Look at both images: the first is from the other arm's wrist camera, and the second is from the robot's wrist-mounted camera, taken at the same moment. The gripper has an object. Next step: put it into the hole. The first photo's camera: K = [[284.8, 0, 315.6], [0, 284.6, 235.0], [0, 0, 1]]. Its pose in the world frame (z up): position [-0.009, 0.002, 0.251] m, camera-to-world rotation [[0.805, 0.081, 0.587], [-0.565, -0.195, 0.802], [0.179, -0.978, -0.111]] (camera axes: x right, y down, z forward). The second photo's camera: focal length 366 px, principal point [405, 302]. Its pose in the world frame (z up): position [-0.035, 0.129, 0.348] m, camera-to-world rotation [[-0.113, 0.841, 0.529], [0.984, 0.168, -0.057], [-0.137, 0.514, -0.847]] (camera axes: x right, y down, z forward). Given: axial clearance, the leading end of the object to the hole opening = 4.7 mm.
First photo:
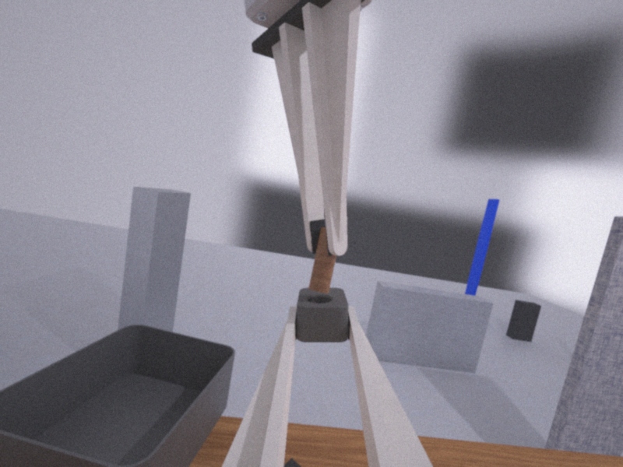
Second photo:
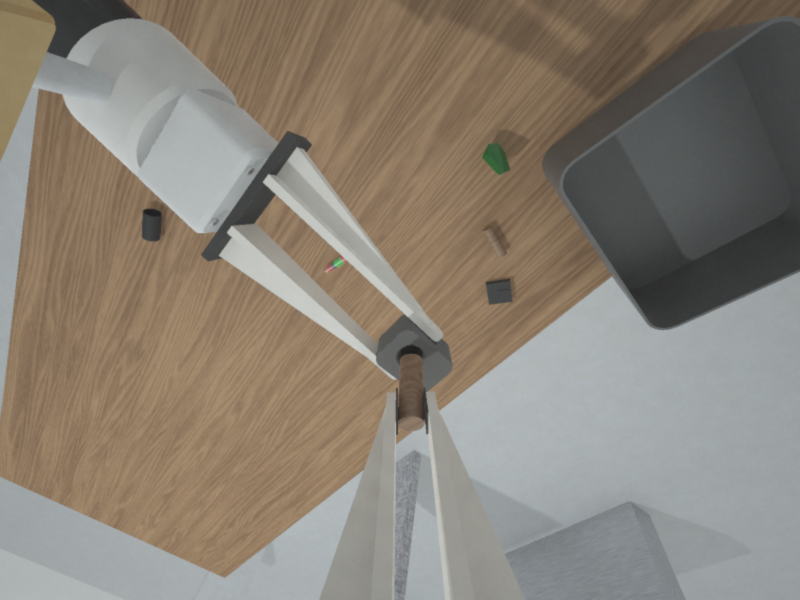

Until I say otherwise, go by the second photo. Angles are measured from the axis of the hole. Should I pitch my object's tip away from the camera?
Yes.

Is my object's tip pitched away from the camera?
No.

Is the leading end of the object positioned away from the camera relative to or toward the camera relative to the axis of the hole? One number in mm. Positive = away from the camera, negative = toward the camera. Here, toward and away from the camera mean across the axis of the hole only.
0

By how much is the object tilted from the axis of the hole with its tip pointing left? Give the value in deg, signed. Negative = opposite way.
0

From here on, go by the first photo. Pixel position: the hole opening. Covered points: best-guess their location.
[319, 298]

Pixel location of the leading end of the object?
[318, 290]

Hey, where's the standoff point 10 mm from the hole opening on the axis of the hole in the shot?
[319, 281]

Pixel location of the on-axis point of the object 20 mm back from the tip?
[325, 256]

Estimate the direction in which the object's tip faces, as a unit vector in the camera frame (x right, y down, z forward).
[-0.21, 0.97, -0.08]

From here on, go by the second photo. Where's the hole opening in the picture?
[410, 357]

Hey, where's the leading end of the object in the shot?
[411, 361]

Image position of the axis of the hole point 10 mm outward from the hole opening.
[410, 368]

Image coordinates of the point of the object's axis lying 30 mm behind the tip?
[411, 411]

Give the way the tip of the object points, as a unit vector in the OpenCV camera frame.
[0.02, -0.64, 0.77]

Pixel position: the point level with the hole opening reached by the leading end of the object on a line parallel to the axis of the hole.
[411, 356]

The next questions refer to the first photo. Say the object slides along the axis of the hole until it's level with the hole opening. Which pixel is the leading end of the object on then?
[318, 298]

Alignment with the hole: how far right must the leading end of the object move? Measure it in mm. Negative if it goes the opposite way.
+1
